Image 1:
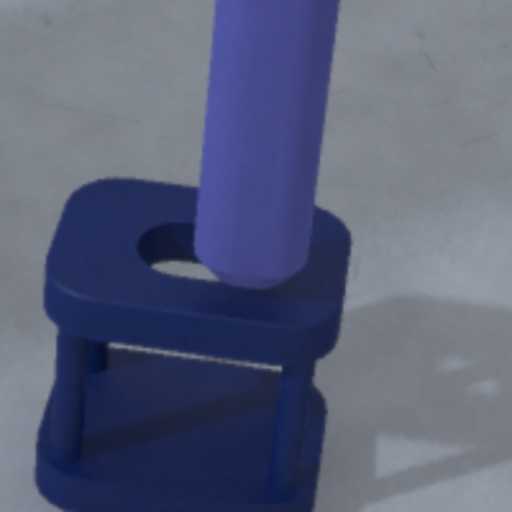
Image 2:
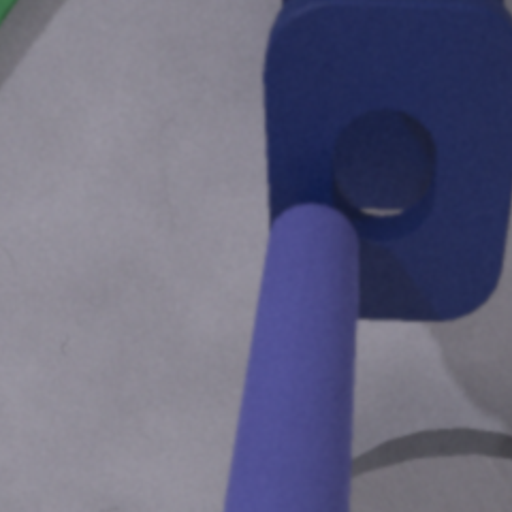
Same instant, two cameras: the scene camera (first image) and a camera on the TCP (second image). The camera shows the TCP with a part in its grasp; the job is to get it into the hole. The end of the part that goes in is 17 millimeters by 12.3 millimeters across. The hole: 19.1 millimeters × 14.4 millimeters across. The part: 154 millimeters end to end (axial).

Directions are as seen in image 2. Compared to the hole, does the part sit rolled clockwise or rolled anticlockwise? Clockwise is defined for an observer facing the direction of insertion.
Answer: anticlockwise
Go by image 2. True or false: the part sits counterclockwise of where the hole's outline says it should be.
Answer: True.
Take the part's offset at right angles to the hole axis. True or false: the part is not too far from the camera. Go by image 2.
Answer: False
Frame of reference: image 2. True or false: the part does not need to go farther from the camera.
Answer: True
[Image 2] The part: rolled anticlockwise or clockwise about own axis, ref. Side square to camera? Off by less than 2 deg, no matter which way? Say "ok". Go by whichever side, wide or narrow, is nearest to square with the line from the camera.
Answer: anticlockwise
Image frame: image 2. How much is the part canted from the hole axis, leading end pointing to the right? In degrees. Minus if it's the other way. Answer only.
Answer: 0
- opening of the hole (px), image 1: (198, 250)
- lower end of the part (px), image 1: (248, 273)
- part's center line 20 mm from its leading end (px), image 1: (260, 161)
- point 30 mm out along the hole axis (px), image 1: (214, 83)
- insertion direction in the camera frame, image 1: [-0.11, 0.85, 0.51]
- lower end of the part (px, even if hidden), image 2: (315, 246)
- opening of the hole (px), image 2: (384, 178)
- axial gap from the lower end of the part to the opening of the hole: 3.8 mm
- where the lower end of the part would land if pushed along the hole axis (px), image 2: (316, 232)
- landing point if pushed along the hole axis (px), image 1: (246, 293)
